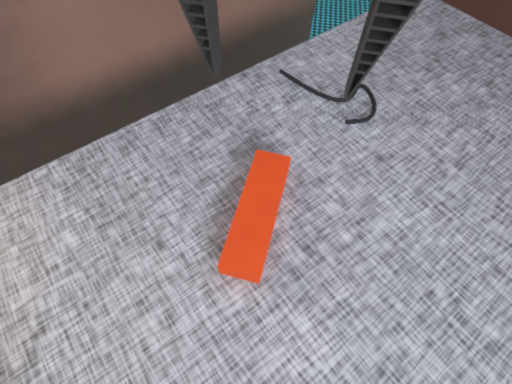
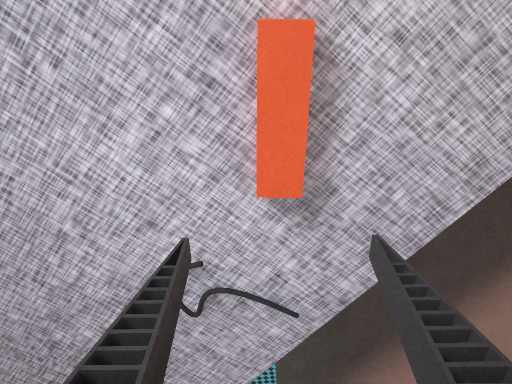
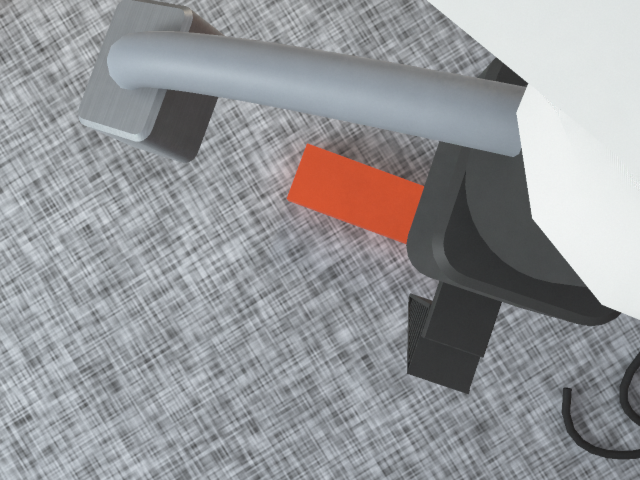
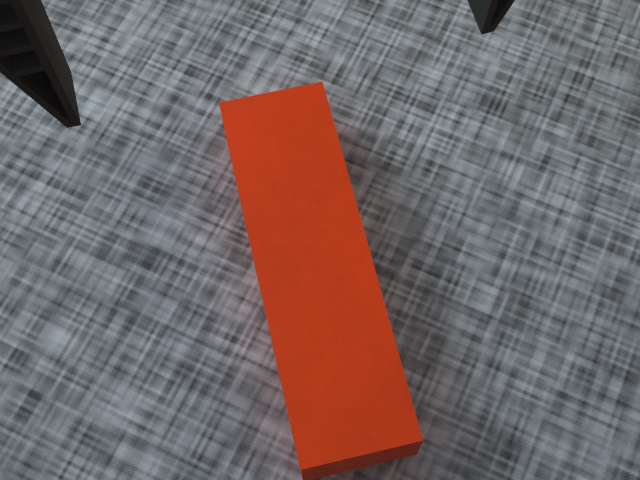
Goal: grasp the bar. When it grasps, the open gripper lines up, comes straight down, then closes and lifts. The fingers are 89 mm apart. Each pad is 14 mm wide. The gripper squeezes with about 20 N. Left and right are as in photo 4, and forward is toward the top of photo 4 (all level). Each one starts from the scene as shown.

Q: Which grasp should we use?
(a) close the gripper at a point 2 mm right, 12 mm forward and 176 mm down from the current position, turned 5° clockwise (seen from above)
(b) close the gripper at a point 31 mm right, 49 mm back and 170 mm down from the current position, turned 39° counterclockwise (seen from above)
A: (a)
